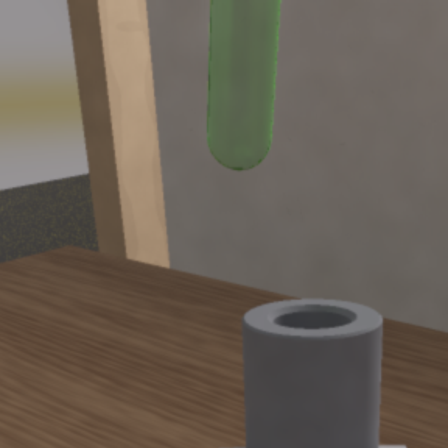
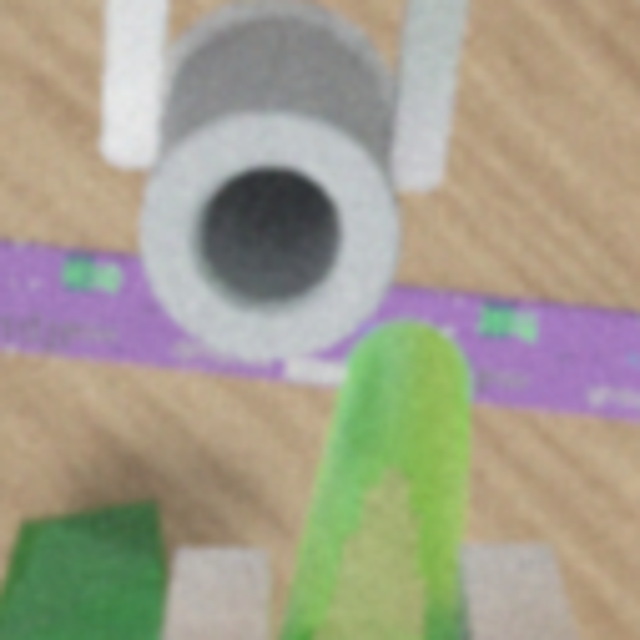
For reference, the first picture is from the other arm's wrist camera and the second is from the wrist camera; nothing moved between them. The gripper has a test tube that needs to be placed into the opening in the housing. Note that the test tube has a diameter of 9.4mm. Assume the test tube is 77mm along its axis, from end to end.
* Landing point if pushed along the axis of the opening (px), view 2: (397, 283)
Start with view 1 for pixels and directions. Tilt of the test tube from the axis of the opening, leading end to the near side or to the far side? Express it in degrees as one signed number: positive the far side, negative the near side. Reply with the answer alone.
7
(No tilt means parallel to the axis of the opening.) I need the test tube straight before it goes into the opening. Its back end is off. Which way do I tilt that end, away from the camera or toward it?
Away from the camera.
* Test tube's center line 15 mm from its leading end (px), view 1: (242, 58)
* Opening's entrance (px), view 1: (312, 316)
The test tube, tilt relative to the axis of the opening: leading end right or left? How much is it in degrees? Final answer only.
Left, 5°
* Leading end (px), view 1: (237, 169)
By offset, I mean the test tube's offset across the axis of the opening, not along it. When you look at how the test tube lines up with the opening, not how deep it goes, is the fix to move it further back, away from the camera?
No
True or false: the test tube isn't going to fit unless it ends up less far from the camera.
True
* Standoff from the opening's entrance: 21.5 mm
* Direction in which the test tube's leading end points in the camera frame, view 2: [0.09, -0.22, 0.97]
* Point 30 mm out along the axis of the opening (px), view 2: (269, 357)
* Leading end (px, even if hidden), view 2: (409, 369)
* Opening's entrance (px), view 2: (271, 237)
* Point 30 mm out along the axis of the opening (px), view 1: (312, 107)
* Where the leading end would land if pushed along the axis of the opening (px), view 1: (242, 311)
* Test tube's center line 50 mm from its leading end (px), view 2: (382, 554)
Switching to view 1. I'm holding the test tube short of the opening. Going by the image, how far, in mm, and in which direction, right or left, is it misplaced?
10.8 mm, left
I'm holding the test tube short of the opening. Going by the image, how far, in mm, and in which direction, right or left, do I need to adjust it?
10.8 mm, right
